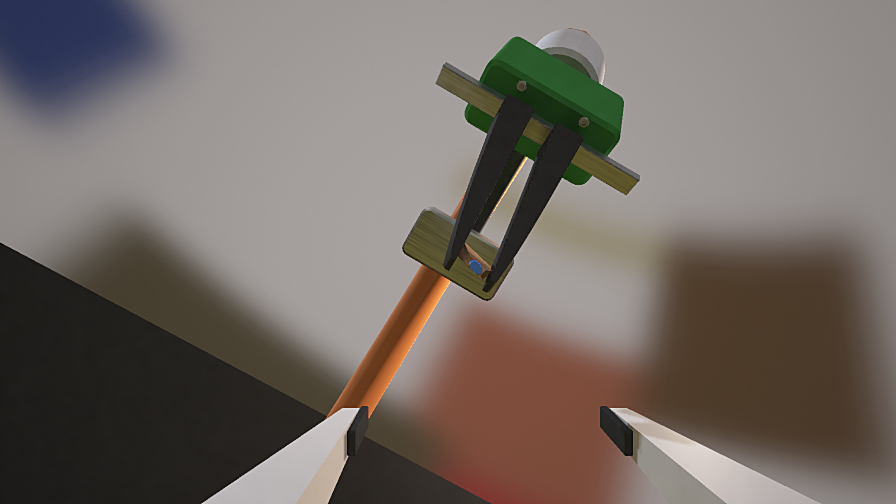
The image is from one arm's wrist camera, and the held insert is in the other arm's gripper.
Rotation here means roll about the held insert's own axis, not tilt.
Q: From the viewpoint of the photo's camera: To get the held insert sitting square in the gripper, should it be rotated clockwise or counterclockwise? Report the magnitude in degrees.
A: 13° counterclockwise
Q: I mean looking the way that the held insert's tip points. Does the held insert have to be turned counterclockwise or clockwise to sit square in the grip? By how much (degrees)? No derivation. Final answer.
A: 13° clockwise
